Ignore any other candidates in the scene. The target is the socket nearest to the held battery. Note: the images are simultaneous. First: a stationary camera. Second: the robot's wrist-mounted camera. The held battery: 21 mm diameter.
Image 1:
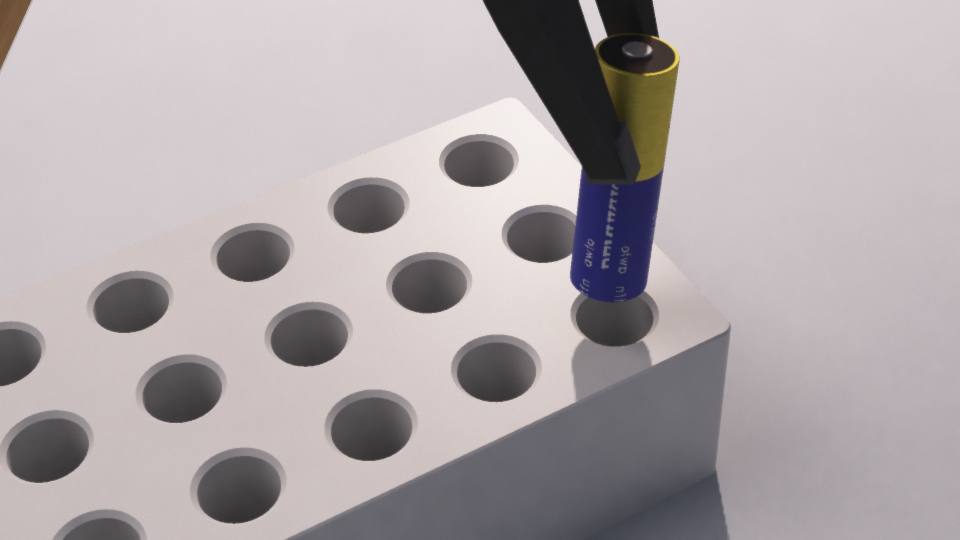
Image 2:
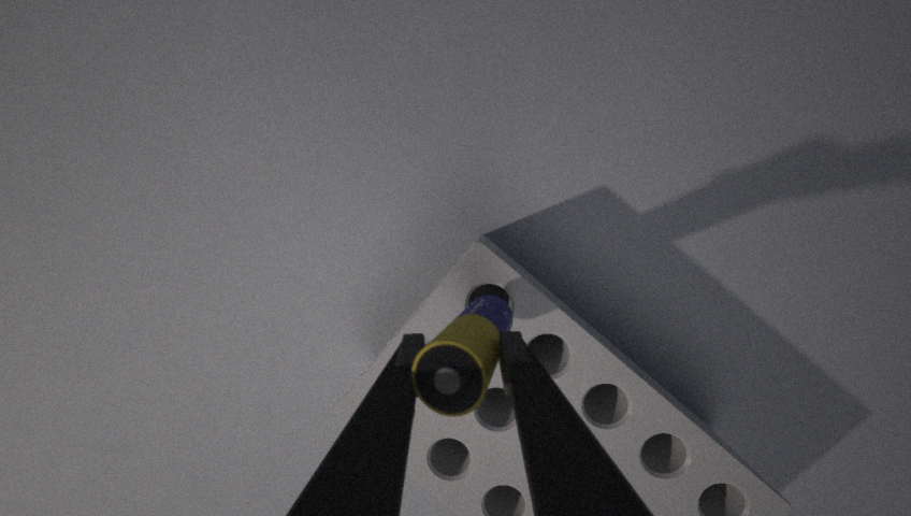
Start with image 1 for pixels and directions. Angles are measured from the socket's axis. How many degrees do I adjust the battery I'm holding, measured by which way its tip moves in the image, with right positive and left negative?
4.4°

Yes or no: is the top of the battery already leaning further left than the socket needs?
no

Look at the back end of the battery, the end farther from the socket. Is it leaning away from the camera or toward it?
Away

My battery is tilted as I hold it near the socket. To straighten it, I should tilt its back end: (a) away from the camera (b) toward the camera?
b
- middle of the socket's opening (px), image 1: x=614, y=314
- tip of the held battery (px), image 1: x=608, y=279
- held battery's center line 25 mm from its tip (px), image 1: x=617, y=203
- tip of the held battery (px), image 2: x=489, y=317
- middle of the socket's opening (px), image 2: x=489, y=305
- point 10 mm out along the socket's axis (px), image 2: x=489, y=311
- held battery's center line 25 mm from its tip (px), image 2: x=479, y=332
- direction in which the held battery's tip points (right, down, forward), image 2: [0.25, -0.07, 0.96]
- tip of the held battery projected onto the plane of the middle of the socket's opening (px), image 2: x=489, y=310
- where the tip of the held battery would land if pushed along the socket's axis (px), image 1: x=607, y=312
